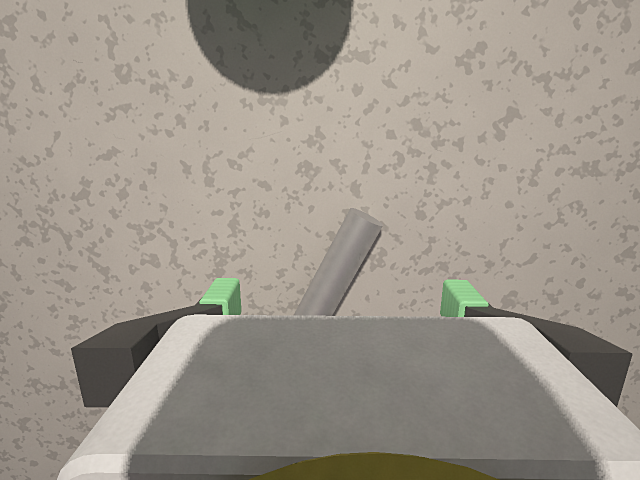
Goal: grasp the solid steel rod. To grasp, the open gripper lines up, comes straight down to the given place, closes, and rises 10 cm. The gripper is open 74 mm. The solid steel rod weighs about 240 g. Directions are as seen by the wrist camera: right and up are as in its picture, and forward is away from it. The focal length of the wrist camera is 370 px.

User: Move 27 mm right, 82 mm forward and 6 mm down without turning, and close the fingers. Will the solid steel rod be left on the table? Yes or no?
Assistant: Yes

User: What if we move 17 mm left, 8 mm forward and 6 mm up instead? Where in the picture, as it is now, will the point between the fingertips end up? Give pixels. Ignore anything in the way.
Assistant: (295, 278)

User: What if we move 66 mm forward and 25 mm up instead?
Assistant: (333, 232)

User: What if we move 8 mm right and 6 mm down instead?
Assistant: (361, 314)

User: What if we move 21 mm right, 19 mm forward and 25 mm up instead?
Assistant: (388, 229)

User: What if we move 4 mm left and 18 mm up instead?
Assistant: (331, 248)

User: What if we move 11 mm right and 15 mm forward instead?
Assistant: (365, 291)

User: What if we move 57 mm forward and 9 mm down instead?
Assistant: (334, 297)

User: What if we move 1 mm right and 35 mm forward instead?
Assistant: (338, 285)
